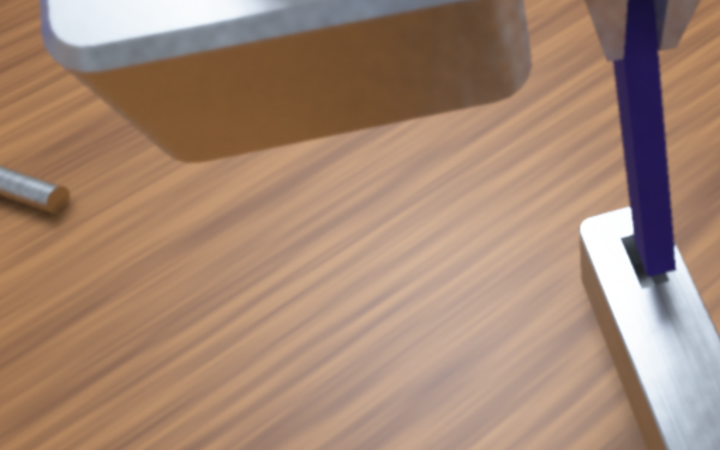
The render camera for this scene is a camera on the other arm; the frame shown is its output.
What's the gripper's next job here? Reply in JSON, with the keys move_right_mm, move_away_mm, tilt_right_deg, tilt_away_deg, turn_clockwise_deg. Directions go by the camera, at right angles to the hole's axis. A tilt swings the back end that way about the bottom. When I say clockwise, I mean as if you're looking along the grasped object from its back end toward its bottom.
{"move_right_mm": -2.2, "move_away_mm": 3.8, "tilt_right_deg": 8, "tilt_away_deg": -17, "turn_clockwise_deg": -7}

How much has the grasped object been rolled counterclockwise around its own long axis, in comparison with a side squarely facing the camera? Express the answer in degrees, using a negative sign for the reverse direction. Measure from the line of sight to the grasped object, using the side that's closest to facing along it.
9.6

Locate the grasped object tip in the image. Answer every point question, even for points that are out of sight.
(654, 253)

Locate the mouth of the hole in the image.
(644, 258)

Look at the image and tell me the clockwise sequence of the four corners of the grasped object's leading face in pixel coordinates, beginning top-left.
(633, 236), (660, 230), (676, 270), (647, 276)

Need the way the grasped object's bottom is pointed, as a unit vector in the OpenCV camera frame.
[0.11, 0.80, 0.60]

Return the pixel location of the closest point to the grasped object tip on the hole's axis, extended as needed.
(645, 237)

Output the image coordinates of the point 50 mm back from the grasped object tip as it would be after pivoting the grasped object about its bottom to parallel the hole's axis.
(667, 95)

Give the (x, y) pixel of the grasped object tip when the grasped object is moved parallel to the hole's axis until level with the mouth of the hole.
(652, 274)

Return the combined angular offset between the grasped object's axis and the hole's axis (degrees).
18.7°
